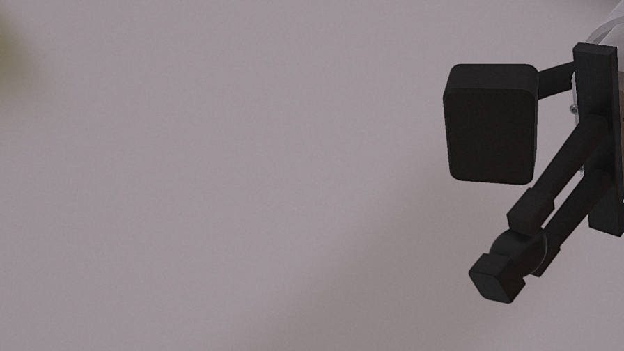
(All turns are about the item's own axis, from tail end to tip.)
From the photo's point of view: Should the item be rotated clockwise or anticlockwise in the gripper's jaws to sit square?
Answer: clockwise

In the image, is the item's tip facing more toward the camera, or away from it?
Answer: toward
